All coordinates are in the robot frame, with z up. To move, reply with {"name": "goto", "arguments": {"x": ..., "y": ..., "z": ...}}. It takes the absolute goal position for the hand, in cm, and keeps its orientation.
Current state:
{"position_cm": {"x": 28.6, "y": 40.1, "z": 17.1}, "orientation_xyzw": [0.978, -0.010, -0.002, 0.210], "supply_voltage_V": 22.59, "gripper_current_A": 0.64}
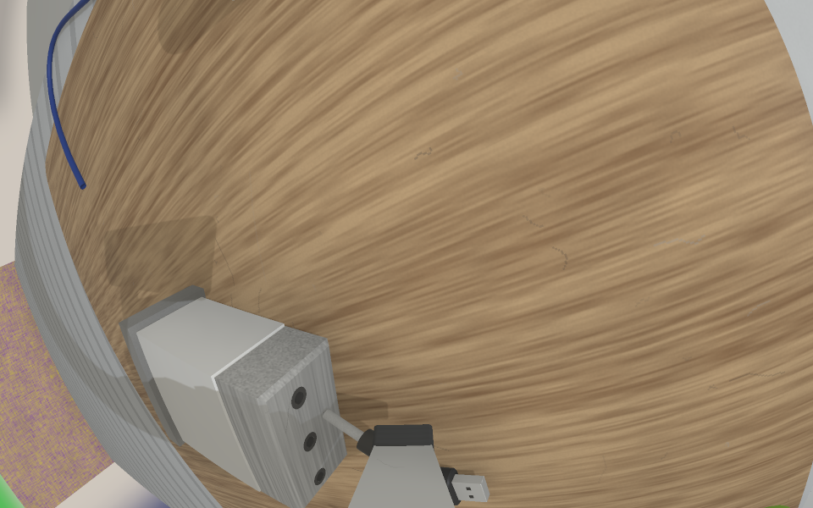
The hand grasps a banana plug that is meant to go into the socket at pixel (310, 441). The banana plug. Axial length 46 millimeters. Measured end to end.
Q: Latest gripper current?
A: 0.64 A
